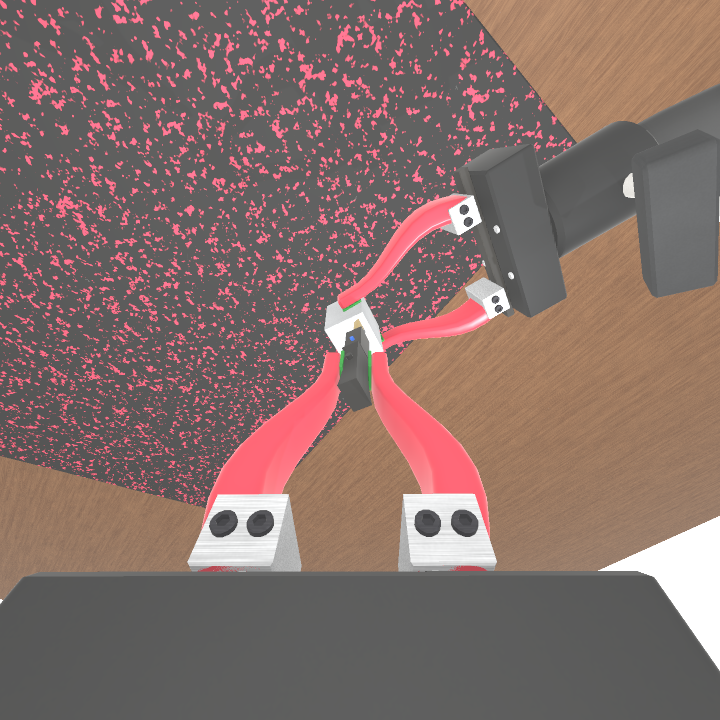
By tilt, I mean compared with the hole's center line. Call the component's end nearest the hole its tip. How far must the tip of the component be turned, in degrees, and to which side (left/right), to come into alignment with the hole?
3 degrees, left
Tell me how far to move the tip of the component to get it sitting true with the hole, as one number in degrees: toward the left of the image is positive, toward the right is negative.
3°
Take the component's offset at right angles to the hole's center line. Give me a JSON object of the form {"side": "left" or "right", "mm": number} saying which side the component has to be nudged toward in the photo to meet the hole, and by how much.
{"side": "right", "mm": 1.0}
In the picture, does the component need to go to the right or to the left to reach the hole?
It needs to go to the right.
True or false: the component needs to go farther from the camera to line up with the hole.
True
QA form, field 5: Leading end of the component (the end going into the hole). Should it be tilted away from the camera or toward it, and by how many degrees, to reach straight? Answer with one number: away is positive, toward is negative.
-2°
